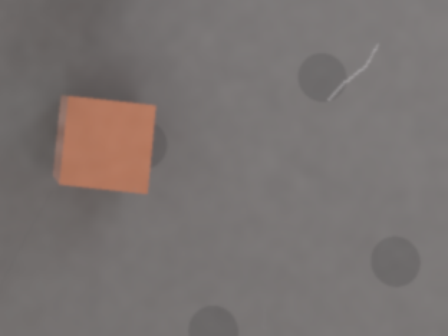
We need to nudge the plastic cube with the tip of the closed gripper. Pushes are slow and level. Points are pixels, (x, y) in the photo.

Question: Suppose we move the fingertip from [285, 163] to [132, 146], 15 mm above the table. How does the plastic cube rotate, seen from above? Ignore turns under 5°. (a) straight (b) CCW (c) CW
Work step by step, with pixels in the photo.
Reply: In the photo, it goes mostly left.
The center of mass is at [101, 142].
The push's line passes through the center of mass.
Pushing left, through the center of mass, slides it with almost no turn.
Answer: a
